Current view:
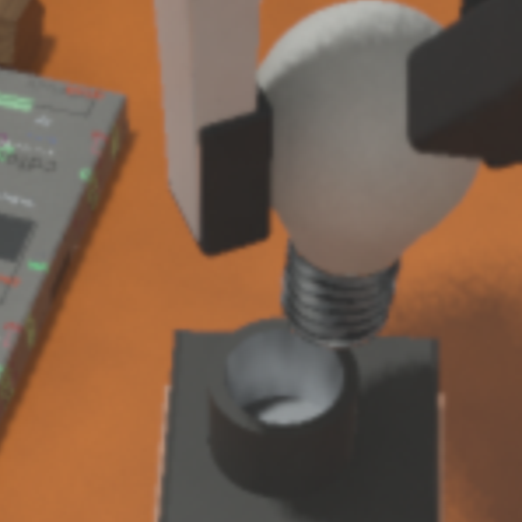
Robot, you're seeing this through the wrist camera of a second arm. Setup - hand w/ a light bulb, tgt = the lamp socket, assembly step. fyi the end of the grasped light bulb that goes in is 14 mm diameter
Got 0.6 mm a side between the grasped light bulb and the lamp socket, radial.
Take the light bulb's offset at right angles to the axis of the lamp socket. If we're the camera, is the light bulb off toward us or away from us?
away from us
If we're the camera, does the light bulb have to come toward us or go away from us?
toward us
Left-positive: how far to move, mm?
6 mm
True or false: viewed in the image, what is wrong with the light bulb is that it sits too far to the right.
True
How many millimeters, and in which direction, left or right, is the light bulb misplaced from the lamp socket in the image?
6 mm, right
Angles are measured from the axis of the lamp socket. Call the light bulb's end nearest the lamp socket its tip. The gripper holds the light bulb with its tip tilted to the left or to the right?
The tip is tilted to the left.
